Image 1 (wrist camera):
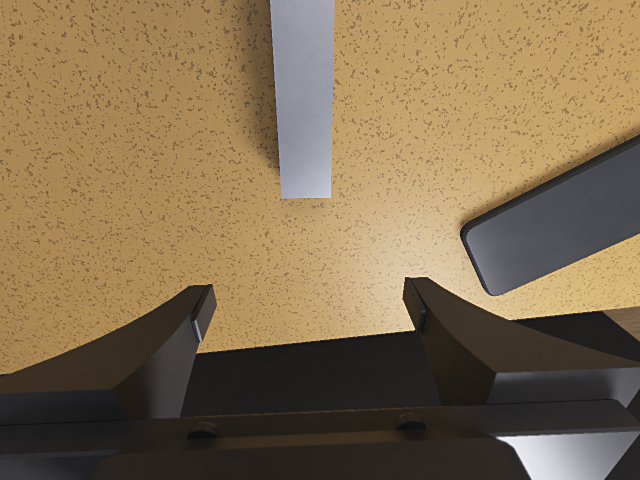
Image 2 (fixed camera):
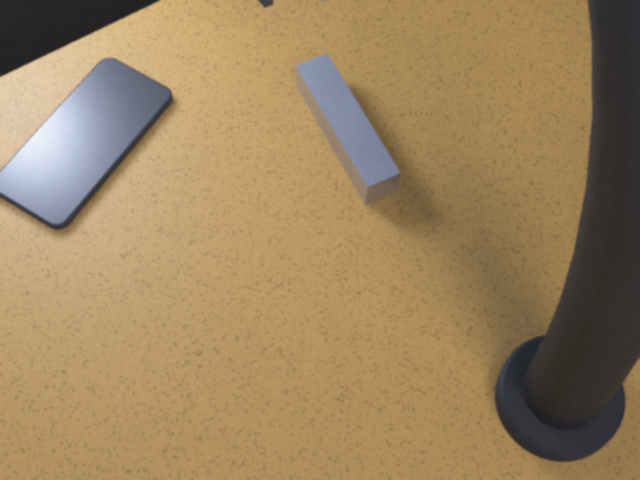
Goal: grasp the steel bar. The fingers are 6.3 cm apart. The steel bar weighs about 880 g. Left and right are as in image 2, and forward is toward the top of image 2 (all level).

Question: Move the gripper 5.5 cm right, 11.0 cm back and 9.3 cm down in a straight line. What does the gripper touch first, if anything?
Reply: Nothing
